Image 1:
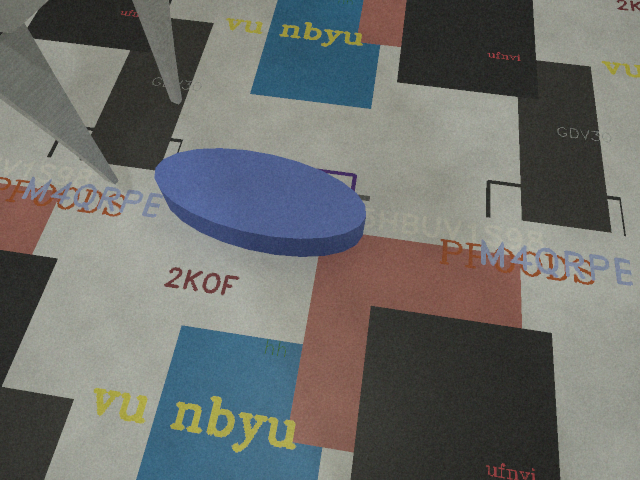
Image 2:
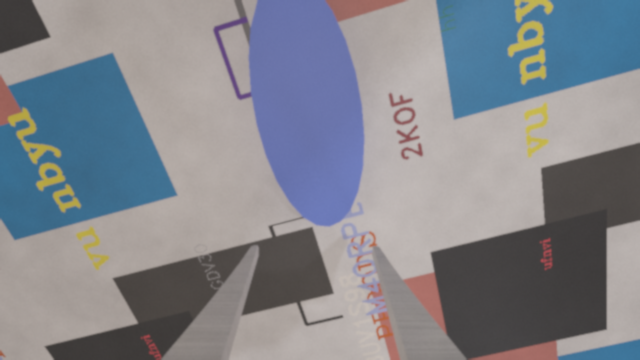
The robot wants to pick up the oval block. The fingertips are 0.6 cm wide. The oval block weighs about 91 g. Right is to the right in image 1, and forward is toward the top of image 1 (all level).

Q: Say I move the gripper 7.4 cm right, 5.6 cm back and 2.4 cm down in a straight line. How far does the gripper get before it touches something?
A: About 5.0 cm
